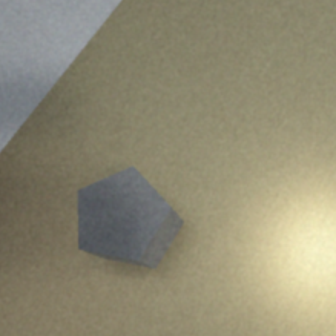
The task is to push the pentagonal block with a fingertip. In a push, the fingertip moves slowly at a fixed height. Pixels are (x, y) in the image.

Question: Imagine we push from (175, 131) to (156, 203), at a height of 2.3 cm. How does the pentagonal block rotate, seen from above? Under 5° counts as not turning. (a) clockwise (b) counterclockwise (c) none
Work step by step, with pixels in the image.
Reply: In the image, it goes mostly down.
The center of mass is at (129, 221).
The push's line passes right of the center of mass.
Pushing down, right of the center of mass, turns it clockwise.
Answer: a
